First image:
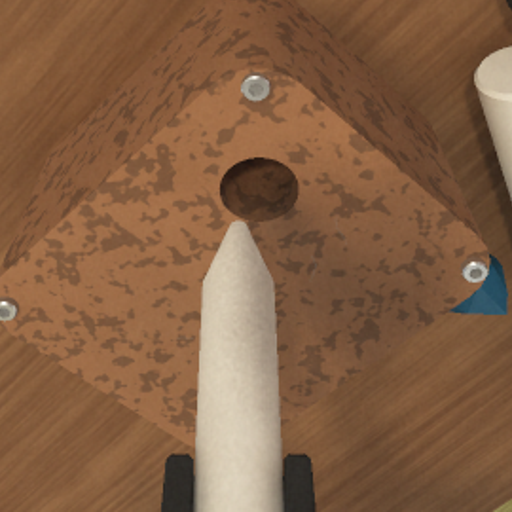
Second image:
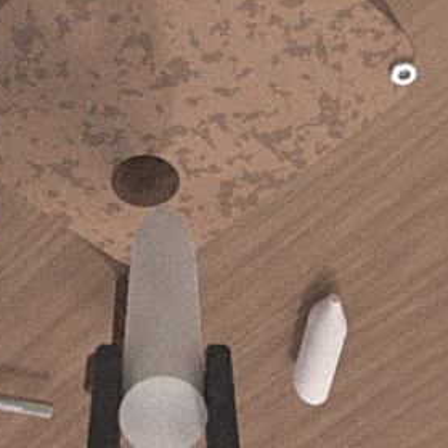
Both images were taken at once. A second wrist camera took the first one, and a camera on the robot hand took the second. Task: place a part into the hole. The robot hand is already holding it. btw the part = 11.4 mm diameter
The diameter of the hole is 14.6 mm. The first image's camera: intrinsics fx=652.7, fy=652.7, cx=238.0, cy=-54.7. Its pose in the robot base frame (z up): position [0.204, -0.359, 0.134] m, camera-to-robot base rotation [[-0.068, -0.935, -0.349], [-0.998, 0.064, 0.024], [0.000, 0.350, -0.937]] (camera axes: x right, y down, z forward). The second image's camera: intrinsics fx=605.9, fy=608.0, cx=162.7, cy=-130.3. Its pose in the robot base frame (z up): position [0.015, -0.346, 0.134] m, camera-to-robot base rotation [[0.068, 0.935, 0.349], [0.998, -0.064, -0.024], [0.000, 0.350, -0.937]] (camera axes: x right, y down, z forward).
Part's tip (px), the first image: (238, 225)
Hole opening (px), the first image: (259, 190)
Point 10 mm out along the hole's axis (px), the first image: (260, 231)
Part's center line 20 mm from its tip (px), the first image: (238, 351)
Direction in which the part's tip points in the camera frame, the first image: [0.00, -0.58, 0.82]
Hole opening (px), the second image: (145, 181)
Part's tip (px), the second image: (163, 209)
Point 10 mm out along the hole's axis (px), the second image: (143, 224)
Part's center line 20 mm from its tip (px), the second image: (163, 289)
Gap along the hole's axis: 7.6 mm
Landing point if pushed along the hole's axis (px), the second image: (163, 178)
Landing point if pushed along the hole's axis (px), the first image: (238, 194)
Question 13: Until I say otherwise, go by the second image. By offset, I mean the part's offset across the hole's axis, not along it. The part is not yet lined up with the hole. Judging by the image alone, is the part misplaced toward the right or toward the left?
Toward the right
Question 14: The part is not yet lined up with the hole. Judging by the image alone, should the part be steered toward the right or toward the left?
Toward the left
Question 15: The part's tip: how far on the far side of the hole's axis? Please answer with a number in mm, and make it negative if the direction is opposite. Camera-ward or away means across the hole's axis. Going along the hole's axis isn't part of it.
-1.0
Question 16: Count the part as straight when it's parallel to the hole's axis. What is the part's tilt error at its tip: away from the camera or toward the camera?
The tip is off by 14.8° away from the camera.
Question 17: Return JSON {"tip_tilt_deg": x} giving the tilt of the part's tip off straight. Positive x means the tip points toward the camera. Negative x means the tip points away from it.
{"tip_tilt_deg": -14.8}
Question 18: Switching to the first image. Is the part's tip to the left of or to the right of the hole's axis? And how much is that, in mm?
3.8 mm left
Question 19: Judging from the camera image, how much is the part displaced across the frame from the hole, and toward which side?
3.8 mm toward the left
